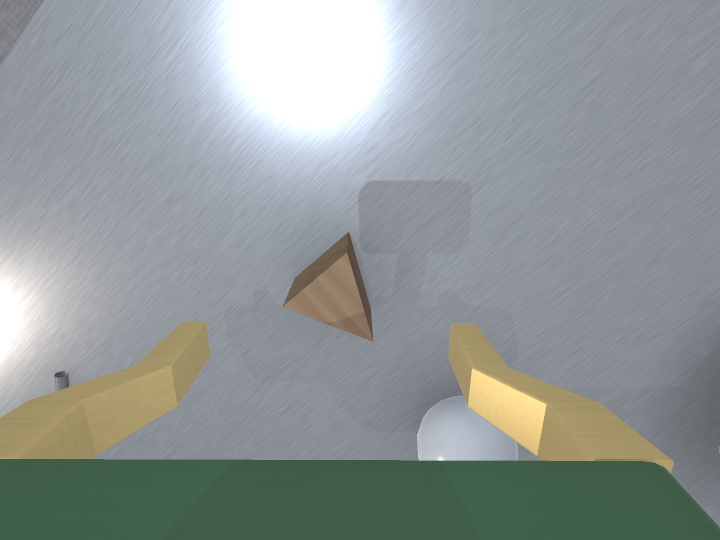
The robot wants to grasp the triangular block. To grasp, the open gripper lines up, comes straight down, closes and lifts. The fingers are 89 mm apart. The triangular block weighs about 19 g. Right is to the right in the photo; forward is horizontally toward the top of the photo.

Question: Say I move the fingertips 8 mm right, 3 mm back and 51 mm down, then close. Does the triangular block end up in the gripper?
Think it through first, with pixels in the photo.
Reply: Open fingertips: (260, 295) and (442, 296)
Their height above the table: 23 mm
Way in: clear.
The fingers overlap it by 16 mm from their tips.
Width at the pads: 39 mm
Once gripped, the pads press on it about 10° from head-on.
Weight: about 19 g
Center of mass: (336, 286), 6 mm horizontally from the middle of where it's gripped
The pads can hold that.
Answer: Yes.

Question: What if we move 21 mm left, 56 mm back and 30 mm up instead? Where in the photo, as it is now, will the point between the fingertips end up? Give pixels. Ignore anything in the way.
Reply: (266, 528)

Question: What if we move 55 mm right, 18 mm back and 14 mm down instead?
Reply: (463, 363)

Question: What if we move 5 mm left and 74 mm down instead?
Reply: (328, 274)

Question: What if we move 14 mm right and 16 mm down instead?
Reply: (365, 321)

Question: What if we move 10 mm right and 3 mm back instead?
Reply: (356, 348)

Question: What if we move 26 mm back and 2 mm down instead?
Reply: (330, 396)

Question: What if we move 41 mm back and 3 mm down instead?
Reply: (330, 426)
